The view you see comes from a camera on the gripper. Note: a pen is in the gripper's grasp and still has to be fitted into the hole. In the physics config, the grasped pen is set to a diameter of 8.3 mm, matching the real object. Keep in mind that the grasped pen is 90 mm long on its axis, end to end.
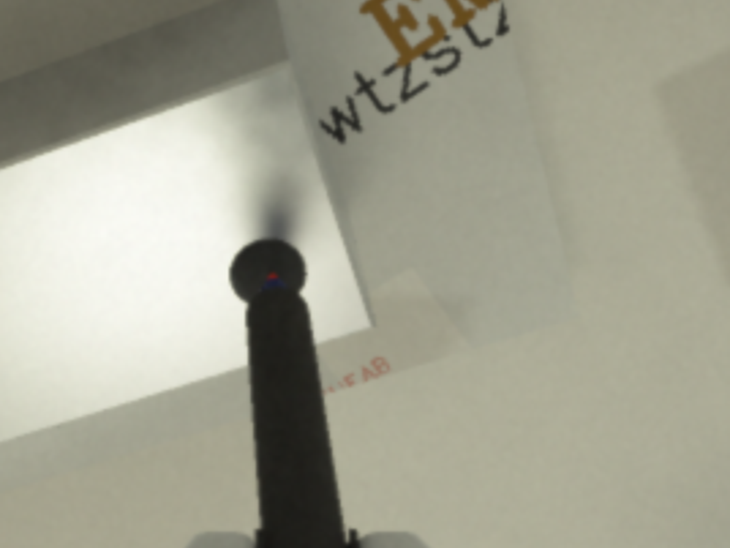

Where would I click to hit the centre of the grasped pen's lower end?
(272, 276)

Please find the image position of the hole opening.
(267, 274)

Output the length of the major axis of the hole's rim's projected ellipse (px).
79 px

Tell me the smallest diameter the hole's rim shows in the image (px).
70 px

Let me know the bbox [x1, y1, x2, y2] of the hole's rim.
[228, 238, 306, 309]

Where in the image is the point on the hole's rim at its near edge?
(263, 238)

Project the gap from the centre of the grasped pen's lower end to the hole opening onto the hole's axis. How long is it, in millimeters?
2.7 mm

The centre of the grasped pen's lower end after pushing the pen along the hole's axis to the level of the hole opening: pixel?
(271, 267)

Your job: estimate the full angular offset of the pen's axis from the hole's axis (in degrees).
0°
